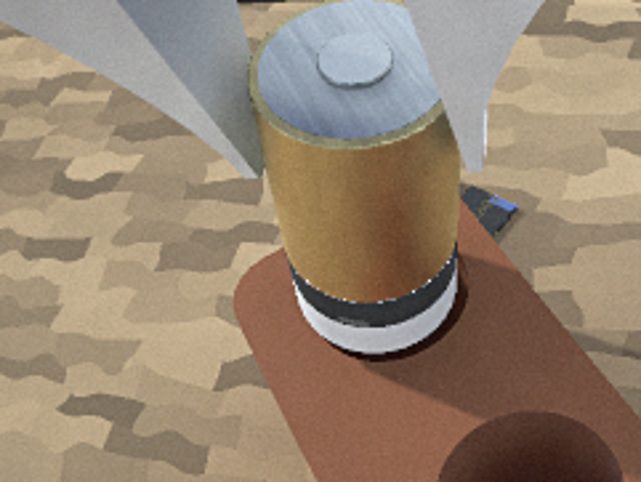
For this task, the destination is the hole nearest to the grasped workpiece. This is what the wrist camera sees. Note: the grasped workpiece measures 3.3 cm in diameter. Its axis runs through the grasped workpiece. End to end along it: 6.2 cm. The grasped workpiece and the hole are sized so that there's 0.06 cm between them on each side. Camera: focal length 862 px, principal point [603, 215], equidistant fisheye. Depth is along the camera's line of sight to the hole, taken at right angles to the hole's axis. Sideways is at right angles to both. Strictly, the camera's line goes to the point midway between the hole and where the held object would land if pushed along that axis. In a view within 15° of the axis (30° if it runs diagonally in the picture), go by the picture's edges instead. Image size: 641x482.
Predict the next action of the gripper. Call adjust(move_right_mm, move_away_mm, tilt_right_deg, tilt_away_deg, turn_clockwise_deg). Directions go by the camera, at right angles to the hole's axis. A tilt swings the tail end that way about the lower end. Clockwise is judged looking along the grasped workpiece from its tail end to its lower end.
adjust(1.8, 0.6, -8, 7, 0)
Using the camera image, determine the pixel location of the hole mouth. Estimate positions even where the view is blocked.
[389, 291]
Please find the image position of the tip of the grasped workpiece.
[376, 281]
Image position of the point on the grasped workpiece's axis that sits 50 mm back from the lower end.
[359, 113]
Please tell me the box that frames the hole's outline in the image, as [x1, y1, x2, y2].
[312, 228, 468, 361]
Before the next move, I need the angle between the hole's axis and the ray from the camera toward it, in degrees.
38 deg
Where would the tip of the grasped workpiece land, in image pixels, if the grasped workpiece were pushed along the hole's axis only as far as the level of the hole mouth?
[382, 296]
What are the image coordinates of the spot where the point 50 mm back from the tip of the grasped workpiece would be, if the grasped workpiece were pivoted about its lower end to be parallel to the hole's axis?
[307, 101]
